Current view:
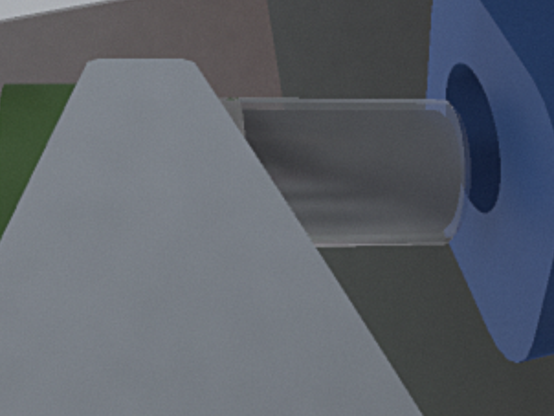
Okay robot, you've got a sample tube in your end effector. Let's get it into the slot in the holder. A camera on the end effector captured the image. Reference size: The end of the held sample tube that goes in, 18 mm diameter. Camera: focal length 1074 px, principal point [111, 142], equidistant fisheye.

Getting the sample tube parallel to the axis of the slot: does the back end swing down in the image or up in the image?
down
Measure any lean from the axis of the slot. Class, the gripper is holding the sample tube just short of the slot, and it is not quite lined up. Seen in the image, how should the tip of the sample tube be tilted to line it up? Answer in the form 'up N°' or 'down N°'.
up 10°
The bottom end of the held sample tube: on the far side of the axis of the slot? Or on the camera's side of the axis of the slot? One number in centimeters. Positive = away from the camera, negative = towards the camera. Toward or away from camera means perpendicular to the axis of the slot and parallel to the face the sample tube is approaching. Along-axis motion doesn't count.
-0.2
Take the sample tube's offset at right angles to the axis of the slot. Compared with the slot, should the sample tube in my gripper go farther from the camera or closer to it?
It should go farther from the camera.
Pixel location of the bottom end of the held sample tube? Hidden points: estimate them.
[449, 172]
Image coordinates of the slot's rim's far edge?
[449, 143]
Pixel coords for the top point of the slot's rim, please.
[456, 63]
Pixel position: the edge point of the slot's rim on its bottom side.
[485, 213]
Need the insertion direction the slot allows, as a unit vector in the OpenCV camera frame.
[0.98, -0.18, 0.00]
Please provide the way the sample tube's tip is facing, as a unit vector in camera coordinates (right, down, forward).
[1.00, 0.00, 0.00]
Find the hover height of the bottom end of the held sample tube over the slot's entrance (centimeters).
0.5 cm
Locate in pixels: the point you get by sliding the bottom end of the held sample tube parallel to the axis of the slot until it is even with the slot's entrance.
[482, 165]
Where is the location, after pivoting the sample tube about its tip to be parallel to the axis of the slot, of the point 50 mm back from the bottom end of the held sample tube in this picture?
[50, 246]
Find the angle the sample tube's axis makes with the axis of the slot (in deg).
10°
